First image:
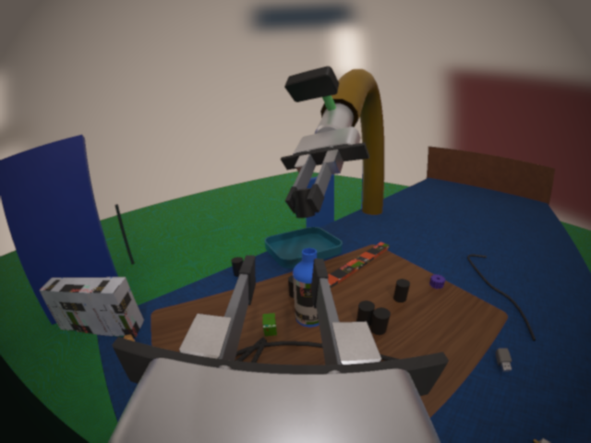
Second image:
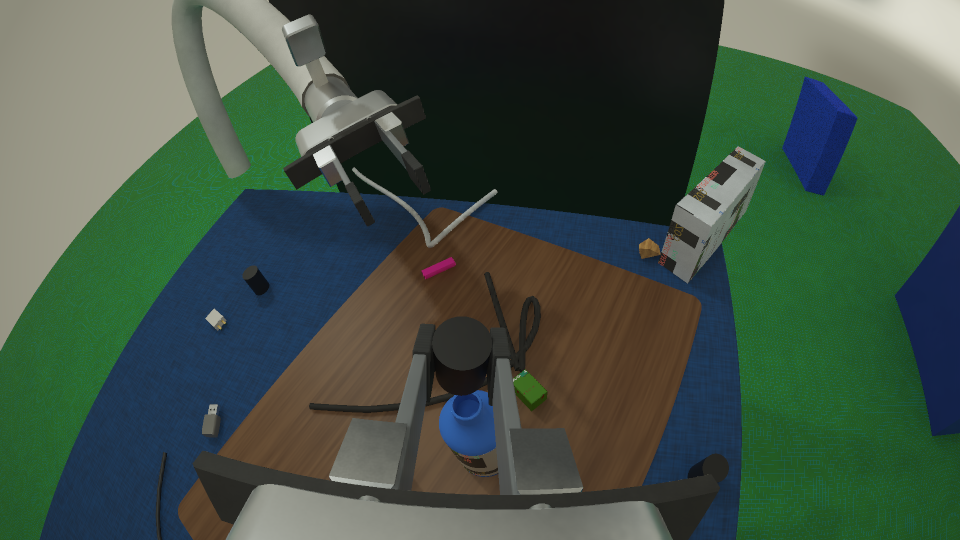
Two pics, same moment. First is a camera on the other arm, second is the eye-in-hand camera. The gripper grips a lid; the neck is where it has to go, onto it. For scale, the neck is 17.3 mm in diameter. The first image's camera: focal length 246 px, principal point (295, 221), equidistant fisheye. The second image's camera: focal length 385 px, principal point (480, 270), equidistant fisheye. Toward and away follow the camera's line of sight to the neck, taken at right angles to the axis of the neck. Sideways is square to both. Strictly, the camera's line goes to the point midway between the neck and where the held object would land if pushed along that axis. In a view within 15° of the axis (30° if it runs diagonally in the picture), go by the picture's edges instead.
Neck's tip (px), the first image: (309, 251)
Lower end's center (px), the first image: (305, 216)
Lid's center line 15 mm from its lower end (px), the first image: (303, 202)
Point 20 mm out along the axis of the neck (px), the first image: (308, 235)
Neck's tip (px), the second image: (465, 404)
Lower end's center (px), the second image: (460, 372)
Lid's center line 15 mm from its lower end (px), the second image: (461, 358)
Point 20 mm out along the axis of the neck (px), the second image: (459, 390)
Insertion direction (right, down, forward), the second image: [0.11, 0.65, 0.75]
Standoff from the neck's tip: 42.4 mm
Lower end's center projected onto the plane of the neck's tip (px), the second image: (473, 406)
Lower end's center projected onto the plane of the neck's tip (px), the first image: (306, 250)

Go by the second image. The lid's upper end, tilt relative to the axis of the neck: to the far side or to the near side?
Near side

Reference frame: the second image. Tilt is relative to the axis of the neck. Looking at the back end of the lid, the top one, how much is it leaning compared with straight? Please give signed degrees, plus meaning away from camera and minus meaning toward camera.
-8°

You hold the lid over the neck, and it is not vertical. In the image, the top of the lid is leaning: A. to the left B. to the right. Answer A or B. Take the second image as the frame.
B

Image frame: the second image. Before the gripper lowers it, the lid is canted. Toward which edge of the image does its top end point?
Right

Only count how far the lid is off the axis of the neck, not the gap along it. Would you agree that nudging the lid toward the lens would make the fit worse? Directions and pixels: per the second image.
Yes

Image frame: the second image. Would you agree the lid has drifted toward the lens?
Yes

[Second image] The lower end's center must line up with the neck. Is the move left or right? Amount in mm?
3.3 mm left
